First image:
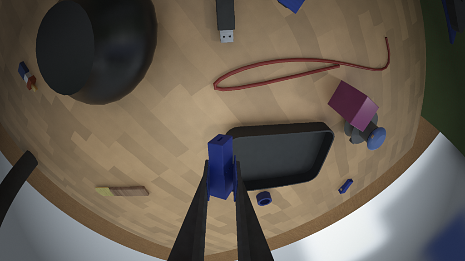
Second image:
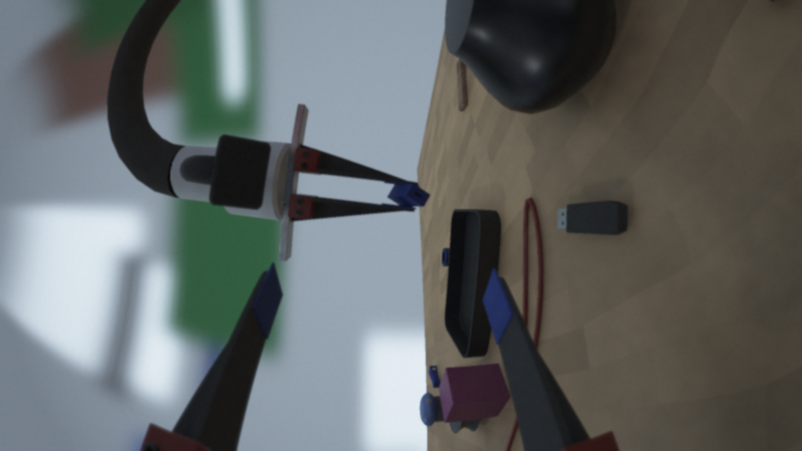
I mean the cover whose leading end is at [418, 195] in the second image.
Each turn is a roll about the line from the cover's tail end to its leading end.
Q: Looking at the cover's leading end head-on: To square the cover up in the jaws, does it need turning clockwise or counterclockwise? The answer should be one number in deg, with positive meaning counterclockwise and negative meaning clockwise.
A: 24.8
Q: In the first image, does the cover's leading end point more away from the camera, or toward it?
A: Toward
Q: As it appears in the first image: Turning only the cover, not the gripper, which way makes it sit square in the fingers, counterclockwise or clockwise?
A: Counterclockwise
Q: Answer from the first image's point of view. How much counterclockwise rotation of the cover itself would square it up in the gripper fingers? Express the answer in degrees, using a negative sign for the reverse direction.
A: 24.8
